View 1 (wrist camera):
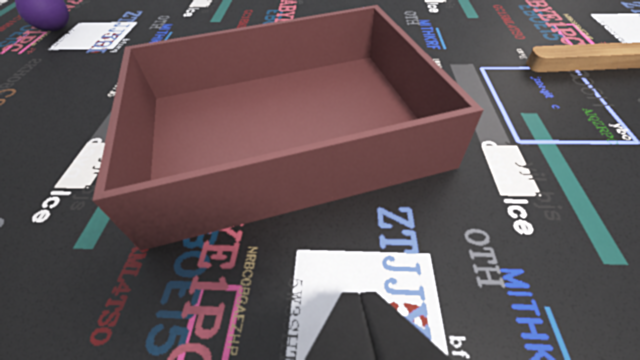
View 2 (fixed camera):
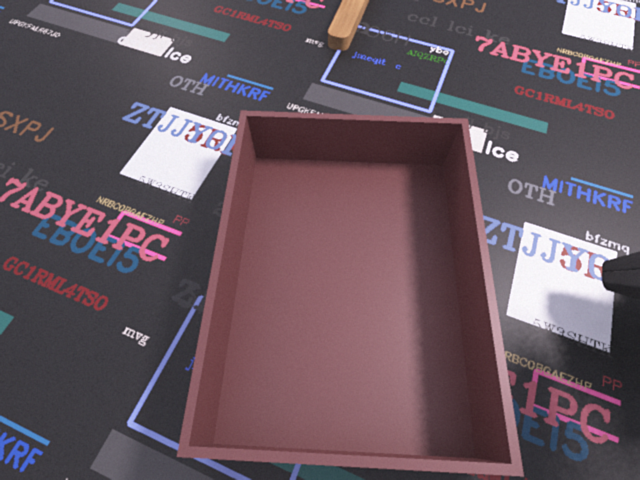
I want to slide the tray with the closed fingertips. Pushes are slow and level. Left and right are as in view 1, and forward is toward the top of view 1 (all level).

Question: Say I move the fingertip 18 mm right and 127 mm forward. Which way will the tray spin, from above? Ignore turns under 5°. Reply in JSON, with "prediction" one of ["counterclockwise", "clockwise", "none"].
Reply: {"prediction": "counterclockwise"}
